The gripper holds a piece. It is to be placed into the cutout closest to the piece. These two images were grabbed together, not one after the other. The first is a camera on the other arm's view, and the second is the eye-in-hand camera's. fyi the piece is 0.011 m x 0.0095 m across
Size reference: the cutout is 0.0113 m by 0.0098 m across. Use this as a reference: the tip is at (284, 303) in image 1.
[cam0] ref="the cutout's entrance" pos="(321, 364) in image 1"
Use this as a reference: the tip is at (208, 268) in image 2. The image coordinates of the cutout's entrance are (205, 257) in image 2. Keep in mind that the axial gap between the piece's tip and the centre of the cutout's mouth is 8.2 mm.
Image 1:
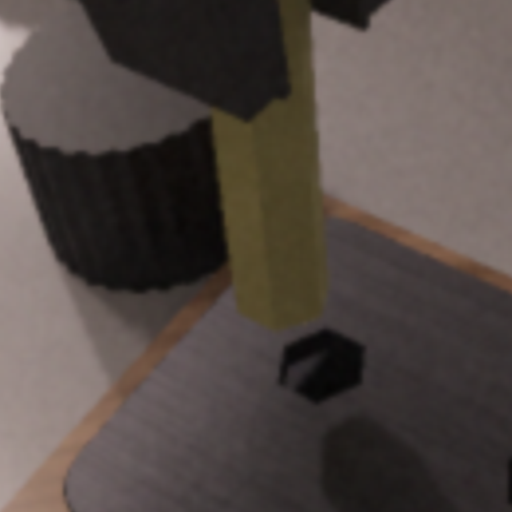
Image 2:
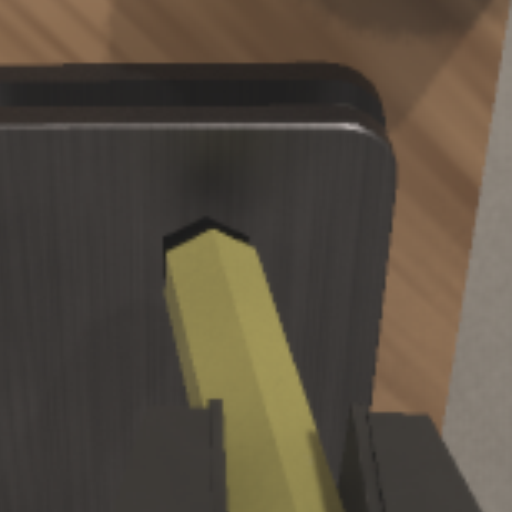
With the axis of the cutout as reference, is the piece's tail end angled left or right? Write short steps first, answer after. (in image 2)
Tip at (208, 268)
30 mm back along its center line: (259, 449)
If it were straight, that would be at (215, 460)
The difference has a component of 43.9 px right
At about 11.08 px/mm, that's 43.9 / 11.08 = 4.0 mm
Its tail end leans asin(4.0 / 30) = 8° that way, so its tip points left
So: right

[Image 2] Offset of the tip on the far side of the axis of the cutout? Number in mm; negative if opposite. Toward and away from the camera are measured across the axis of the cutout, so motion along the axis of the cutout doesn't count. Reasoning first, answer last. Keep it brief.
Image 2: tip at (208, 268), cutout at (205, 257)
Image 1: tip at (284, 303), cutout at (321, 364)
Let g be the gap along the axis, d the offset away from image 2's camera, and s the offset to the right in image 2
s ≈ 0.3 mm
In image 2 it looks 1.2 mm out along the axis: 0.57 g + 0.82 d = 1.2
In image 1 it looks 7.6 mm out along the axis: 0.63 g - 0.51 d + 0.58 s = 7.6
Solving: g = 8.3 mm, d = -4.3 mm
So: -4.3

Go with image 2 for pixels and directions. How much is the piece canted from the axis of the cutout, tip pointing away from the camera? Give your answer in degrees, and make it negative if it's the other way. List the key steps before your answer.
If it were straight, the piece would be seen about 36° from end-on
It's seen about 34° from end-on
Its tail end leans 36 - 34 = 2° towards the camera, so its tip points away from the camera
So: 2
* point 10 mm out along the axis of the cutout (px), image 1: (311, 308)
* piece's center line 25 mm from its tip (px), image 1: (265, 117)
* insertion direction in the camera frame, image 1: [-0.01, 0.56, 0.83]
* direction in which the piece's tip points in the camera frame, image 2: [-0.10, -0.57, 0.82]
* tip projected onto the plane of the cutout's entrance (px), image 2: (207, 226)
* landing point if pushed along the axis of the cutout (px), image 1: (293, 349)

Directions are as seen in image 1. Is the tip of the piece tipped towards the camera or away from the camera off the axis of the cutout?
towards

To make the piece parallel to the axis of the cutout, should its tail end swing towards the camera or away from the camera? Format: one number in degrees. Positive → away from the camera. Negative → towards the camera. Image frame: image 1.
-7
